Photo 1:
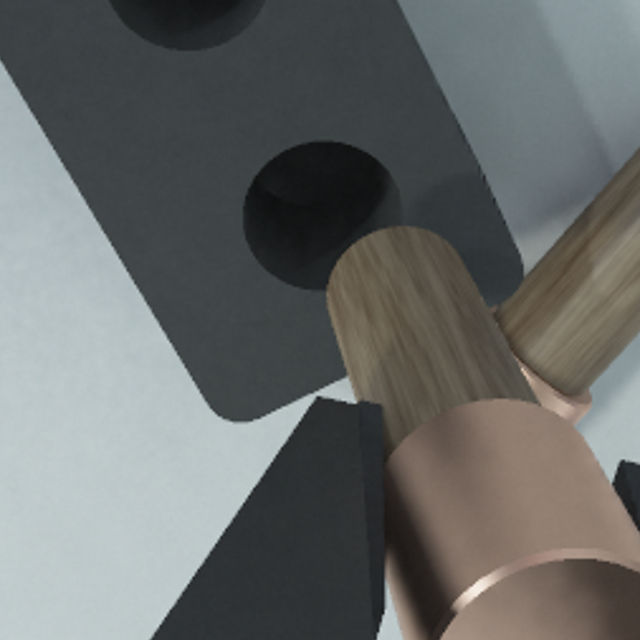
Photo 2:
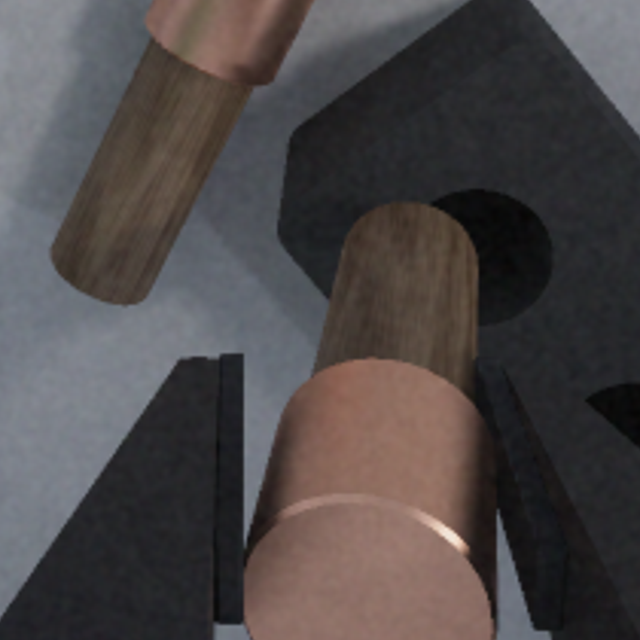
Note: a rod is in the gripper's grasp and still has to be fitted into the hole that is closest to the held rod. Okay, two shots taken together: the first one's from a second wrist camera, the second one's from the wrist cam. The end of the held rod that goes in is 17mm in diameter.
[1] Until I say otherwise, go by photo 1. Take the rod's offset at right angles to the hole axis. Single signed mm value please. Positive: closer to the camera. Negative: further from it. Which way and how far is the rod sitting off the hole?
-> -6.9
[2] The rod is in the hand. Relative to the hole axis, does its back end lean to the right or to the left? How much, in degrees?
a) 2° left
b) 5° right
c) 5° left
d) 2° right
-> b
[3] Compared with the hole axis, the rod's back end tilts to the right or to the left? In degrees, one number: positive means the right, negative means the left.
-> 5
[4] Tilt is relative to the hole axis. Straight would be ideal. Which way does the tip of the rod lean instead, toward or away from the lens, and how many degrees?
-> Toward the lens, 2°
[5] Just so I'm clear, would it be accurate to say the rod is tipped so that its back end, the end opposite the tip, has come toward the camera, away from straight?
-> No
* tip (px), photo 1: (397, 292)
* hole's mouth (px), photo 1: (323, 217)
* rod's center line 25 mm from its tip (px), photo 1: (446, 407)
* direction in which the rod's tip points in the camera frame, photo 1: [-0.14, -0.29, 0.95]
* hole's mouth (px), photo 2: (476, 258)
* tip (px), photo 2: (408, 264)
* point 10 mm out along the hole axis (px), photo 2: (483, 294)
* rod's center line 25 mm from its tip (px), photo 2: (395, 369)
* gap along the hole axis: 9.8 mm
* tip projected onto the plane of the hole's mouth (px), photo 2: (406, 230)
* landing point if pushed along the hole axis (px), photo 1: (389, 257)
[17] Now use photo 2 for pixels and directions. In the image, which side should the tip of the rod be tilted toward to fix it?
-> Left
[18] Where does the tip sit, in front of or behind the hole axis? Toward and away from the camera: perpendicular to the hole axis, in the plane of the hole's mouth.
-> in front
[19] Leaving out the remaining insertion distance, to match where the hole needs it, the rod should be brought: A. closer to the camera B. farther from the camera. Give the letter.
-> B
